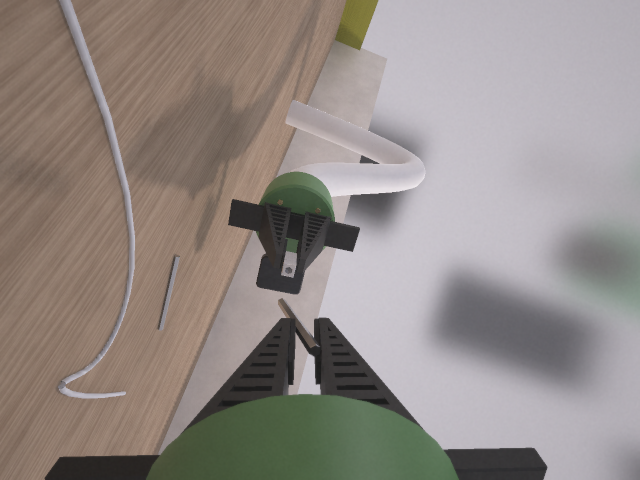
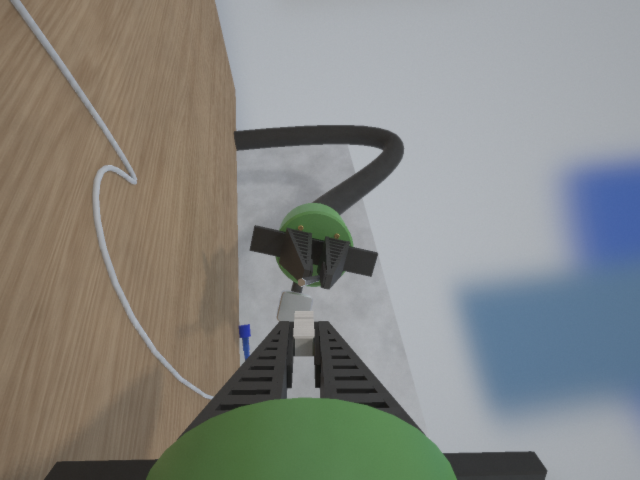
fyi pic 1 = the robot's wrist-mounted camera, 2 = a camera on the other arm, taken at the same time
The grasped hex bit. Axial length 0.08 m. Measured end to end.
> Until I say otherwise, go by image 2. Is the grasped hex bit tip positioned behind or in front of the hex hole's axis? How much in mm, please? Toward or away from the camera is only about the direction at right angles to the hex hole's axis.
6 mm in front
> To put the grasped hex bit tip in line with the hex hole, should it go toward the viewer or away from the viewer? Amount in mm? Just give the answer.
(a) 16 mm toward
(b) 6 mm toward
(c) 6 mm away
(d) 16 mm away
c
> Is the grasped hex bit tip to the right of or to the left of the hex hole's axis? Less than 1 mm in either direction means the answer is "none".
left
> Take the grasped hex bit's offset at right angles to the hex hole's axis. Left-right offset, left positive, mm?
2 mm
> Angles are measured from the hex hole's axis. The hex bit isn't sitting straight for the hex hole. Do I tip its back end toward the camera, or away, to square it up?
Toward
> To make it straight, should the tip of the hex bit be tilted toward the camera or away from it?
The tip should be tilted 18° away from the camera.
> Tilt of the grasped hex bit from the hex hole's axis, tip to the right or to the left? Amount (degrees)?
9° left
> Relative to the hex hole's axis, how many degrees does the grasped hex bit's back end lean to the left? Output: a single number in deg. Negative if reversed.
-9
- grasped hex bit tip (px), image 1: [281, 301]
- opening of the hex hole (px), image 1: [288, 270]
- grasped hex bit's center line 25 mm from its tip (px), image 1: [288, 312]
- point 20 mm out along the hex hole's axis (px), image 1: [287, 283]
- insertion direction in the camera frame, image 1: [-0.04, -0.32, 0.95]
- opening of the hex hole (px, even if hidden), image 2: [304, 319]
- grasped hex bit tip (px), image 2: [301, 282]
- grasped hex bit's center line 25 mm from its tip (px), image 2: [308, 280]
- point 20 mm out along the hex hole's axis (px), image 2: [304, 302]
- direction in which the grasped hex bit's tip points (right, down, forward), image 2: [-0.11, -0.08, -0.99]
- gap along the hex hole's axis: 34 mm
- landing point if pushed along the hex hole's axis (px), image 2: [300, 308]
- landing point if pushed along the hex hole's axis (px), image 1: [284, 277]
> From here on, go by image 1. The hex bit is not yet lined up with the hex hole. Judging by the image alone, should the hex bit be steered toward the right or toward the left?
Toward the right
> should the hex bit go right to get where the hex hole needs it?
yes
